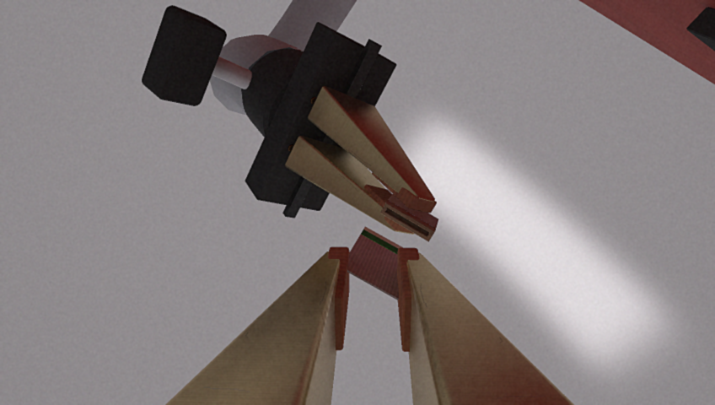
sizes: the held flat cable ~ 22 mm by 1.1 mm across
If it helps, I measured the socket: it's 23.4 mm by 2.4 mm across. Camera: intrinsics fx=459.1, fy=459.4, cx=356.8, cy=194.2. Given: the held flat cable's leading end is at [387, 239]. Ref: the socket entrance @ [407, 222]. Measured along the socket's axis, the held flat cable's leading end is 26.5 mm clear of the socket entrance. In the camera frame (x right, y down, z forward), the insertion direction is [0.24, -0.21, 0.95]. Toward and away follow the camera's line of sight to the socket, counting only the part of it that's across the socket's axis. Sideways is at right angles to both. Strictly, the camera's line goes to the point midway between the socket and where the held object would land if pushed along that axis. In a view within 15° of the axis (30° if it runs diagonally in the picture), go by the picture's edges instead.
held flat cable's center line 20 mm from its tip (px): [380, 256]
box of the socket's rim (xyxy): [384, 207, 429, 236]
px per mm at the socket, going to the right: 2.1
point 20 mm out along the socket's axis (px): [400, 234]
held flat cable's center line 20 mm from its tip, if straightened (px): [377, 255]
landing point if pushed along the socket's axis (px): [396, 223]
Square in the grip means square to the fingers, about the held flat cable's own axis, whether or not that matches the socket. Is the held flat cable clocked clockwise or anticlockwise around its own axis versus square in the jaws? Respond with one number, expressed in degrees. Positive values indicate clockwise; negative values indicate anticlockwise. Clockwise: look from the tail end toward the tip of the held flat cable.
27
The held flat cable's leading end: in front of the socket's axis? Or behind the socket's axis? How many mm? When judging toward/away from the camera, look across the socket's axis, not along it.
3 mm behind
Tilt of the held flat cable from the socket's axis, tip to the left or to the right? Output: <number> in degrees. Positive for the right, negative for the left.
-3
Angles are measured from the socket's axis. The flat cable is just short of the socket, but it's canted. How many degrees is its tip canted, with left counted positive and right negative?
+3°
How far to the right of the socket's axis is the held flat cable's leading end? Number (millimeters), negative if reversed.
-4
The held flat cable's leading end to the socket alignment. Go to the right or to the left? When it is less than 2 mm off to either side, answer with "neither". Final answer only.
right
